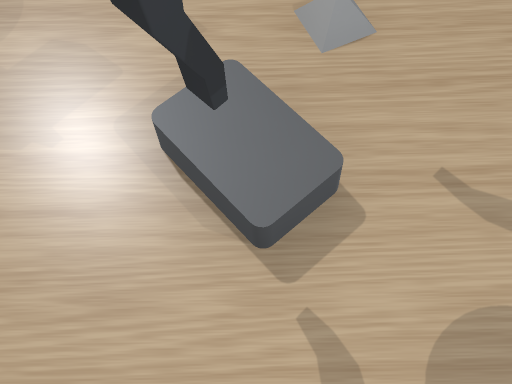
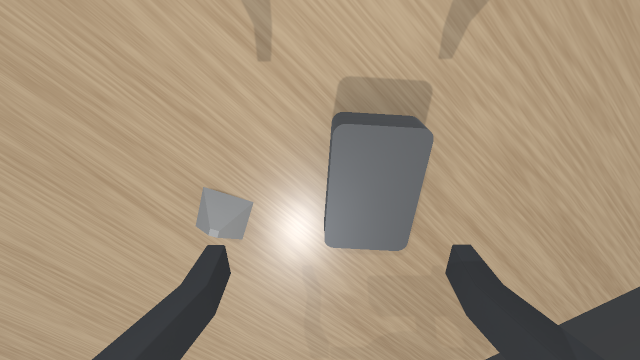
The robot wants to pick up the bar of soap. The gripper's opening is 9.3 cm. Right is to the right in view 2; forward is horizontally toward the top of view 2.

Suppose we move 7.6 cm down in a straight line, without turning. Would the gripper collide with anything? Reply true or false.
true
